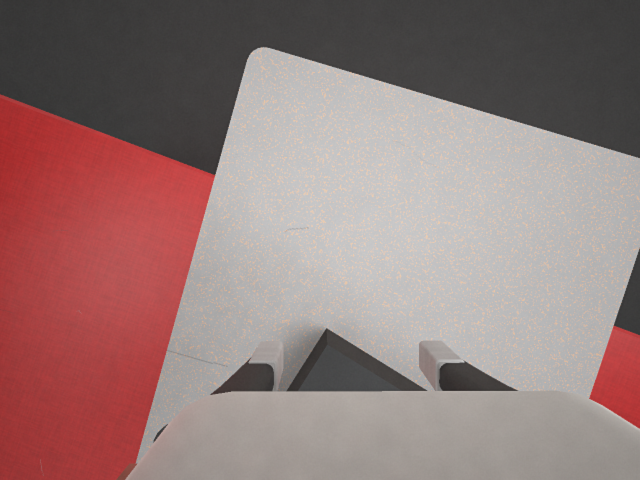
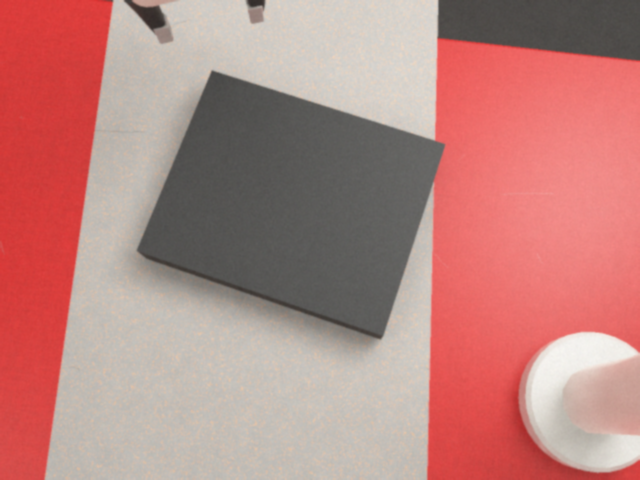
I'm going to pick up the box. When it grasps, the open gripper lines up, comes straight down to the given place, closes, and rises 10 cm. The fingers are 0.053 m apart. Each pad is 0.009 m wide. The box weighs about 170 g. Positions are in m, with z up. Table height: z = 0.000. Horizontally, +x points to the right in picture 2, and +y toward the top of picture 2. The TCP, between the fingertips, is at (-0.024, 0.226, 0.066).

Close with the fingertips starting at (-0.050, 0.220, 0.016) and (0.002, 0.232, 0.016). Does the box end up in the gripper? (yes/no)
no
